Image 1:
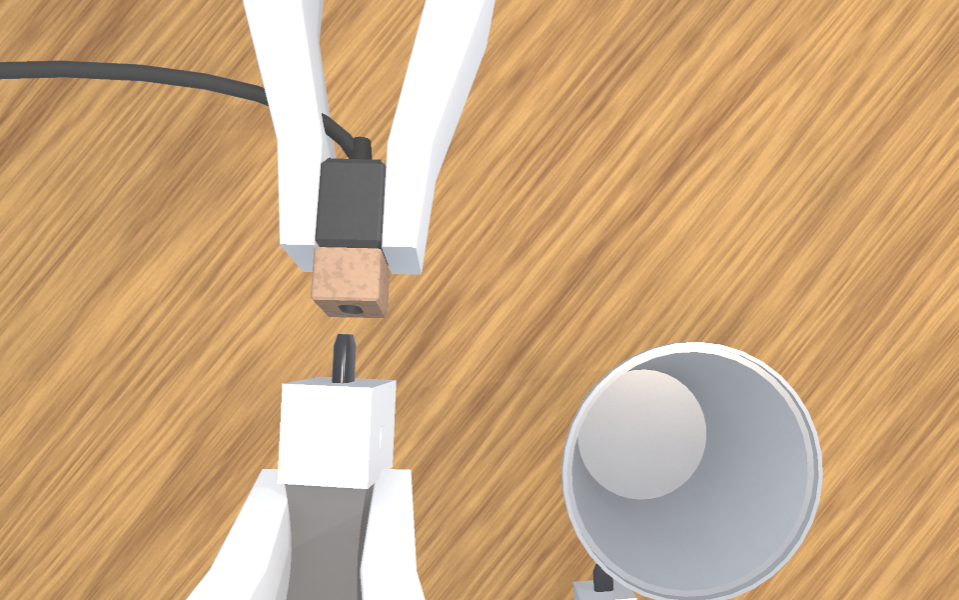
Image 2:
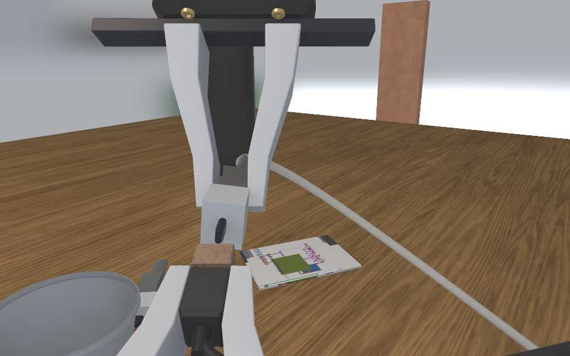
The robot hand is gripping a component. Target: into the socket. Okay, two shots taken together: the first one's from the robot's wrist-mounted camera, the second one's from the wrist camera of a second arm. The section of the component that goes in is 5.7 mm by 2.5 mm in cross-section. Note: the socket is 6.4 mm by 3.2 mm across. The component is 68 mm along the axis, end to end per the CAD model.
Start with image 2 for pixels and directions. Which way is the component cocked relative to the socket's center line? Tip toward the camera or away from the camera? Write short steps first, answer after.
Tip at x=218, y=237
50 mm back along its center line: x=239, y=177
If it were straight, that would be at x=236, y=156
The difference has a component of 18.5 px away from the camera
At about 2.11 px/mm, that's 18.5 / 2.11 = 8.8 mm
Its back end leans asin(8.8 / 50) = 10° that way, so its tip points toward the camera
So: toward
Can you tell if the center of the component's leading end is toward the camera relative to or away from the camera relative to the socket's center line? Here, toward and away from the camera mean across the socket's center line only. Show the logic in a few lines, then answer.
Image 2: tip at x=218, y=237, socket at x=217, y=260
Image 1: tip at x=345, y=334, socket at x=351, y=309
Let g be the gap along the axis, d the offset away from image 2's camera, and s the offset to the right in image 2
s ≈ -1.2 mm
In image 2 it looks 6.5 mm out along the axis: 0.7 g - 0.71 d - 0.01 s = 6.5
In image 1 it looks 3.9 mm out along the axis: 0.98 g + 0.19 d + 0.08 s = 3.9
Solving: g = 4.9 mm, d = -4.3 mm
So: toward
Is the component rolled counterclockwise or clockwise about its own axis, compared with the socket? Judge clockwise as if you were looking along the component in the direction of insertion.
counterclockwise
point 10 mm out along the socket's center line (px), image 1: x=347, y=370
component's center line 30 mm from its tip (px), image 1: x=336, y=530
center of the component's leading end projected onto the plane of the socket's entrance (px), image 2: x=215, y=249
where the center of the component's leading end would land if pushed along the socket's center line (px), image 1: x=347, y=303
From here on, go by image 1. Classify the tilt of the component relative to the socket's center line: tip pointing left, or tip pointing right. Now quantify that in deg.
left, 1°
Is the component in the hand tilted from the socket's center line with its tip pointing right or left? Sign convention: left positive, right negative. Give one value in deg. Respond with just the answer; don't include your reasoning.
1
